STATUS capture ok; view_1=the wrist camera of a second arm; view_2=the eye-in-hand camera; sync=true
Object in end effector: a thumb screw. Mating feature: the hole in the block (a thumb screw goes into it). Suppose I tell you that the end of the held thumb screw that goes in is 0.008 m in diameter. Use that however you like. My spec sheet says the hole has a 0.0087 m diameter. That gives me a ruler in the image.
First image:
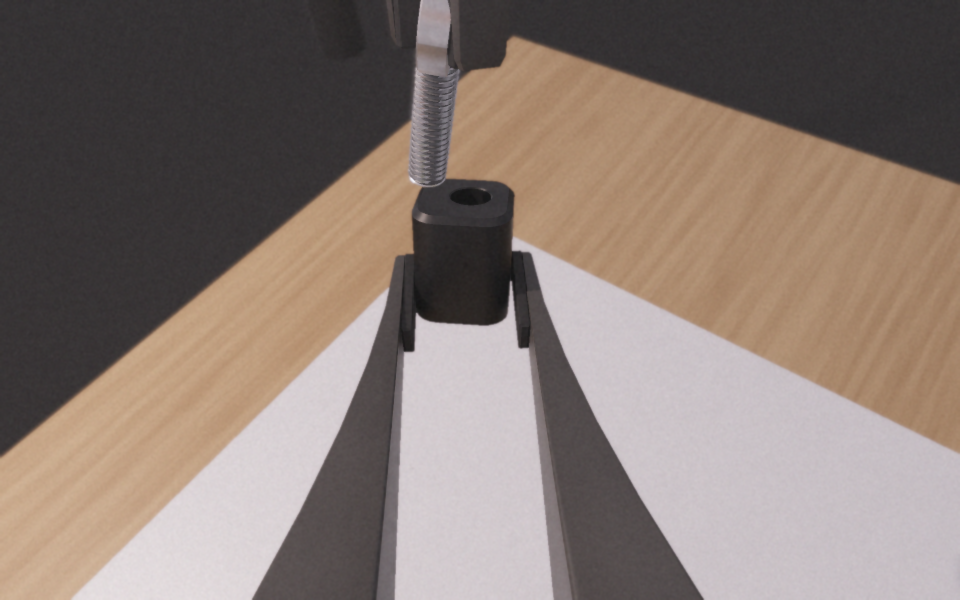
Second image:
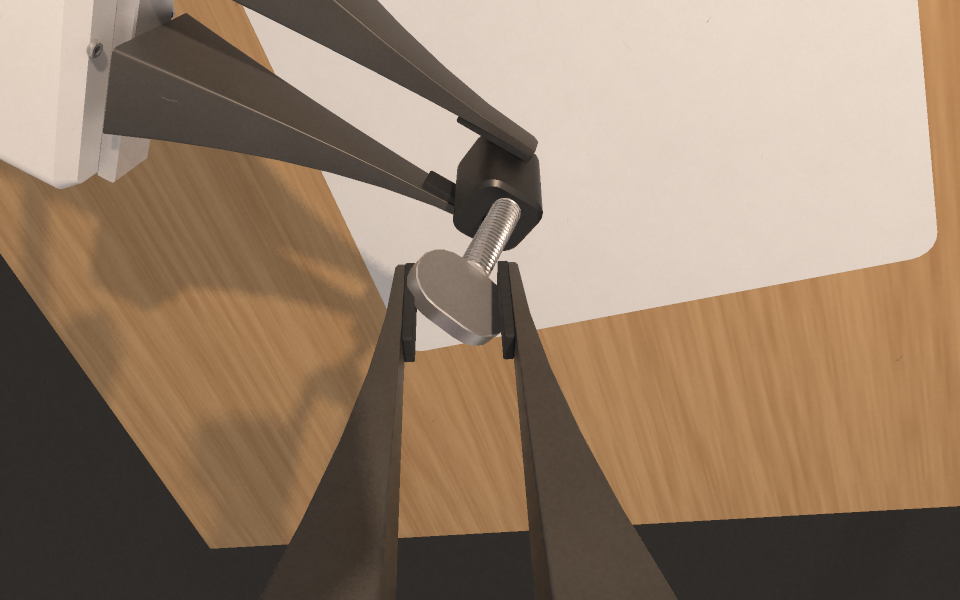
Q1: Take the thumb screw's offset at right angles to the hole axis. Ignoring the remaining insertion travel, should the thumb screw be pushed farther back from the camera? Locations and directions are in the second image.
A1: Yes.

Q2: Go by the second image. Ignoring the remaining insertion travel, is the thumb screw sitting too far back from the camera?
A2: No.

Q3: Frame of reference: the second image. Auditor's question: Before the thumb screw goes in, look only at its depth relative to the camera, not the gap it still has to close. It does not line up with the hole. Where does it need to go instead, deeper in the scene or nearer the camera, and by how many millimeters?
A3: Deeper in the scene, 8.8 mm

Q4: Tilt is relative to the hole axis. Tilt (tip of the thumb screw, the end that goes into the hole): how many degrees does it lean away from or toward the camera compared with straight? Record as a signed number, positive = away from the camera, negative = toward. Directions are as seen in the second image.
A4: 2.2°

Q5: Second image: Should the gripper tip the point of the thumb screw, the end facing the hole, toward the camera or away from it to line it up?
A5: Toward the camera

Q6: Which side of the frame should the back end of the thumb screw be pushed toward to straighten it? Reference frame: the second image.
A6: Right

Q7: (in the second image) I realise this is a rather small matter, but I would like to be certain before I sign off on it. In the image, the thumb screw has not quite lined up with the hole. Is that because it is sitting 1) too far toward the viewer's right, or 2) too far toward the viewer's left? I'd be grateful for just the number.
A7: 1
